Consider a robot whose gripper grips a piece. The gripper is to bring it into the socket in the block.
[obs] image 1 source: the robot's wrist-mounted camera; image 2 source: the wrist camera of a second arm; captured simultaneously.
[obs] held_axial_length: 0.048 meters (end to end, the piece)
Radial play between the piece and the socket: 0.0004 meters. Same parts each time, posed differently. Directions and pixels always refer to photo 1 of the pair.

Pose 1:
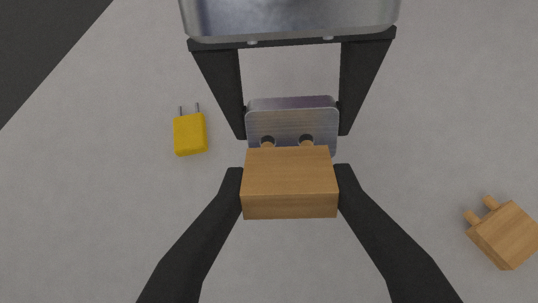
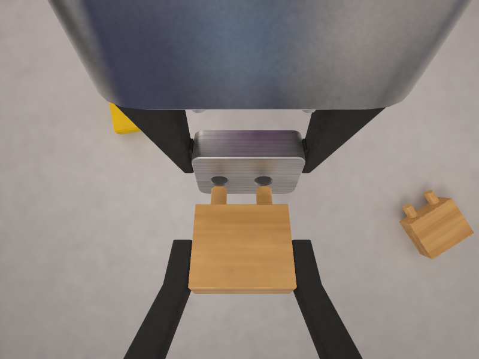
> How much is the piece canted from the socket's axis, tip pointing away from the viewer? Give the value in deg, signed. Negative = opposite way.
0
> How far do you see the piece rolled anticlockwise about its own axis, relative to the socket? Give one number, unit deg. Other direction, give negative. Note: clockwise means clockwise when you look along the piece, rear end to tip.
0
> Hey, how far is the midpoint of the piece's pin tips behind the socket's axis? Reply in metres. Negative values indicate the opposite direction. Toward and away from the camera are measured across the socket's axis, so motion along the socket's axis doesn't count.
0.000
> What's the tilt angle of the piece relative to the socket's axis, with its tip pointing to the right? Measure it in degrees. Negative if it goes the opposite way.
0
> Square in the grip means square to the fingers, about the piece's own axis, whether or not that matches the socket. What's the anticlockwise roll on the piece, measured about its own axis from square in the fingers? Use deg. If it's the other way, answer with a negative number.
0

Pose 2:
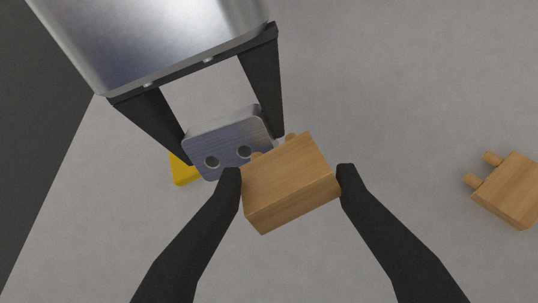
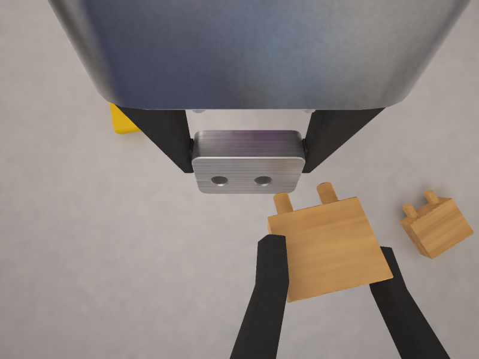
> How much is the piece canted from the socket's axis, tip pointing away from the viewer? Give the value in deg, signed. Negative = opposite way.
3
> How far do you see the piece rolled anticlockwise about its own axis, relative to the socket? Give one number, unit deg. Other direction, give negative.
6
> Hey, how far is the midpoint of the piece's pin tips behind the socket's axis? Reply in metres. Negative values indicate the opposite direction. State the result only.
-0.016
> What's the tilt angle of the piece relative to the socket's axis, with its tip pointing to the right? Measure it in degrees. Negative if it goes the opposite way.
-12
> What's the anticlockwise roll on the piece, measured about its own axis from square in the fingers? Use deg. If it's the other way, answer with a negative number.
24

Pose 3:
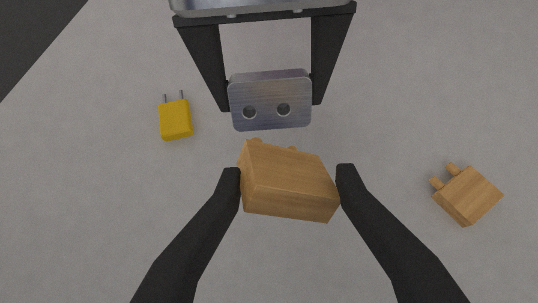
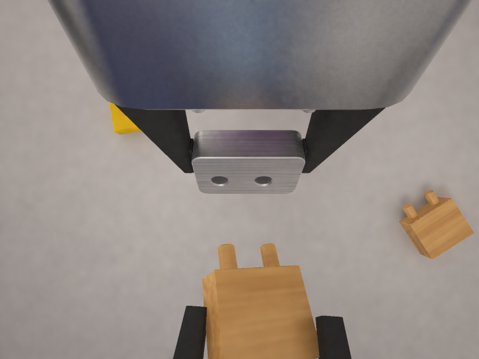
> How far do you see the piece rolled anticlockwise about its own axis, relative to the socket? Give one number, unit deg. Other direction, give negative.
-25
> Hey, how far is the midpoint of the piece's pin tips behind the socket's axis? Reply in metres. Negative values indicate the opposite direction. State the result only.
0.007
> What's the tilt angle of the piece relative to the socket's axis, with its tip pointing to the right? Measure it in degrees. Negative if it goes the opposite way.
-9
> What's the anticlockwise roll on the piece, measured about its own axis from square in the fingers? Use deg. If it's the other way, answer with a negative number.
-25

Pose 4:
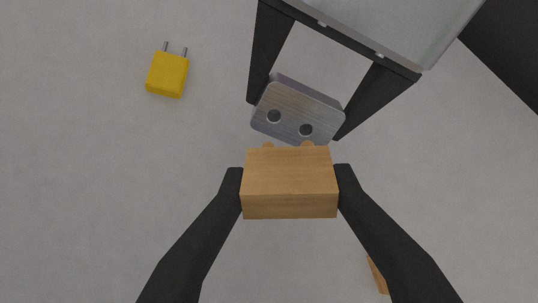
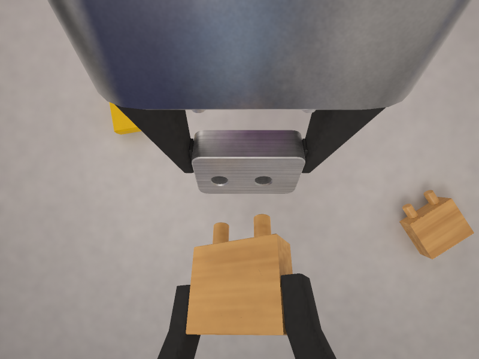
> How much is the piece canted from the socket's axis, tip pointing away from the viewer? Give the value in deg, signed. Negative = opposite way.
0
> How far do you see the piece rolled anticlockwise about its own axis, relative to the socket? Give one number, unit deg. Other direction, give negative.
29
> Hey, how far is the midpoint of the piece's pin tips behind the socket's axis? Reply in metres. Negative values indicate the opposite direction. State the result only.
0.003
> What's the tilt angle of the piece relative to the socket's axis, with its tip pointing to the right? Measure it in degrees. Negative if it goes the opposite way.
0
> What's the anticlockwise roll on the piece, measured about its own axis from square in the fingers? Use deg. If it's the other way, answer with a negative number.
0

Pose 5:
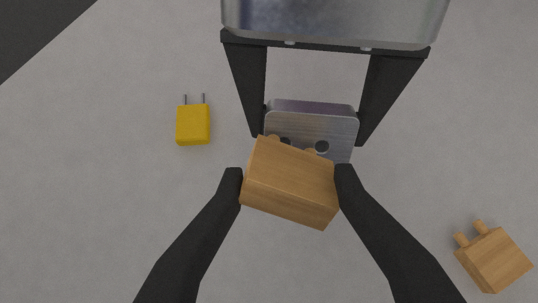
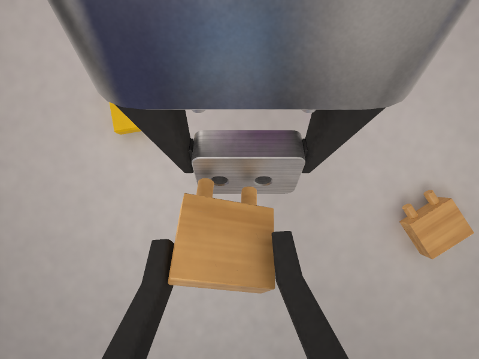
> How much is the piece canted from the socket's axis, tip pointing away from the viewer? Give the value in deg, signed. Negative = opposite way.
0
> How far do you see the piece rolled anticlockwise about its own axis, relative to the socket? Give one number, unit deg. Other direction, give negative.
-16
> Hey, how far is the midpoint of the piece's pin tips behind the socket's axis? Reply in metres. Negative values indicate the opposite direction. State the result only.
-0.002
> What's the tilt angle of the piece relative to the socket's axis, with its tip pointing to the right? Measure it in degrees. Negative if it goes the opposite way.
3
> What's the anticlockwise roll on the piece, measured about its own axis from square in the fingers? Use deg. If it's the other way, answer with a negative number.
-24

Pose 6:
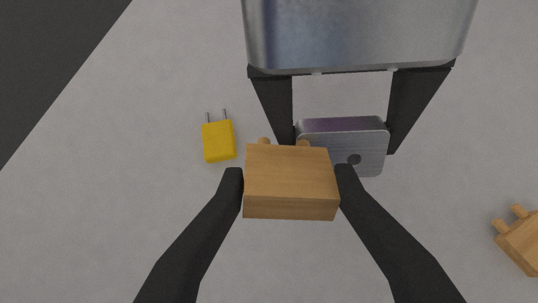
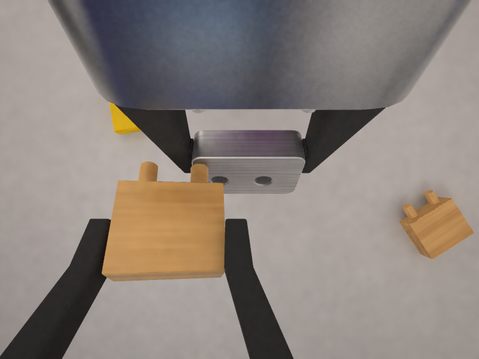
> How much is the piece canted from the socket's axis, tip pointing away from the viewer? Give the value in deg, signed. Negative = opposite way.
-3
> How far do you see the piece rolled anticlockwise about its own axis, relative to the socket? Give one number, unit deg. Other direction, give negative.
-10
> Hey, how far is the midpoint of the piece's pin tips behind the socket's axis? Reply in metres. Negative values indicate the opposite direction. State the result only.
-0.020
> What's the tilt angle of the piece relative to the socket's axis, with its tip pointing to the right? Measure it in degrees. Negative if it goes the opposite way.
-3
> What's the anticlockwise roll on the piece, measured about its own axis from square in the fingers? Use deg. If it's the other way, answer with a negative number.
-10
